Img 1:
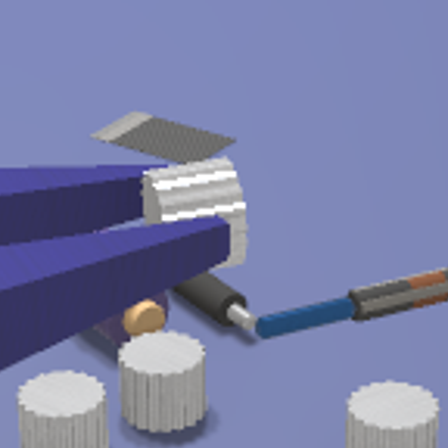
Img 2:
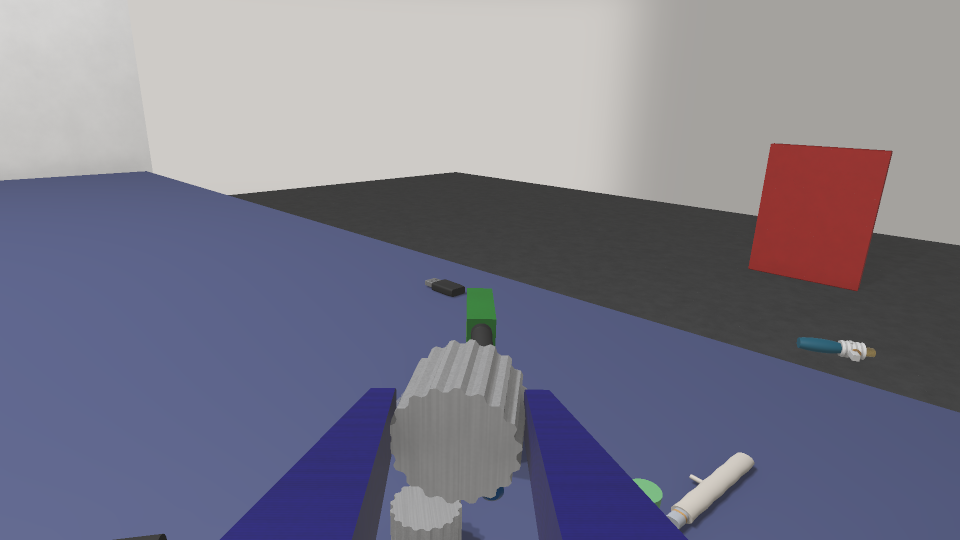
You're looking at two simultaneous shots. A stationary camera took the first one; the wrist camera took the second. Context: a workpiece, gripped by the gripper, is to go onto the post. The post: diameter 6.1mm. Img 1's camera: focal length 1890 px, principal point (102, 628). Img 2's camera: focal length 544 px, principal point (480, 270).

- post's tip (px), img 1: (257, 329)
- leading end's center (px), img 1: (232, 211)
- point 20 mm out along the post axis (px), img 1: (186, 346)
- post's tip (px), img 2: (492, 494)
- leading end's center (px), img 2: (468, 392)
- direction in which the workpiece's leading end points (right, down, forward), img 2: [0.13, -0.32, 0.94]
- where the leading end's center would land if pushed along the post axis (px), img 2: (468, 383)
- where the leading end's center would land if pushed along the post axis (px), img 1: (247, 208)

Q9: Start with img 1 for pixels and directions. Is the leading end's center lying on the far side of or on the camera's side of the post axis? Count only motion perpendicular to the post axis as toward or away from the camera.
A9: camera's side

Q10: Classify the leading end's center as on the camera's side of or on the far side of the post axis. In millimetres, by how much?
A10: 10.1 mm to the camera's side

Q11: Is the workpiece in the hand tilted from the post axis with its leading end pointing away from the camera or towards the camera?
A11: towards

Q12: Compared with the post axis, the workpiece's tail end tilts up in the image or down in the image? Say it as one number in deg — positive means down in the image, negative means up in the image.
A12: -3

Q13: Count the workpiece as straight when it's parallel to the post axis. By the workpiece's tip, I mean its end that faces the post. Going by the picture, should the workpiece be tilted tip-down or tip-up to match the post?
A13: tip-up

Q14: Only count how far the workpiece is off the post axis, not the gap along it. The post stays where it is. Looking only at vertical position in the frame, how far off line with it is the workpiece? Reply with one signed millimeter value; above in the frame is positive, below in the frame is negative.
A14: +30.3 mm

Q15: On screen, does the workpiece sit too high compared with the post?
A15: Yes

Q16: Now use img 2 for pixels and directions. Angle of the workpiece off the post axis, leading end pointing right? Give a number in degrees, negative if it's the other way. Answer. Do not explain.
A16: 9

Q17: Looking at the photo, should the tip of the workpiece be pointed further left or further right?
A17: It should be pointed further left.
